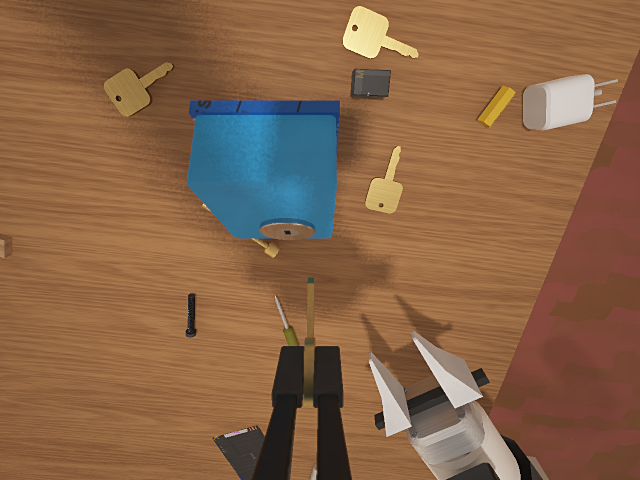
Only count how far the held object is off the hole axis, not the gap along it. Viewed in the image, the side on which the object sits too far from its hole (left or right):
Right

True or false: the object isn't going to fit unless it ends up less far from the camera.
False

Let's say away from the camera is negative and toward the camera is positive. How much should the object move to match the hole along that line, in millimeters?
-19.7 mm

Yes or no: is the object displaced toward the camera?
Yes
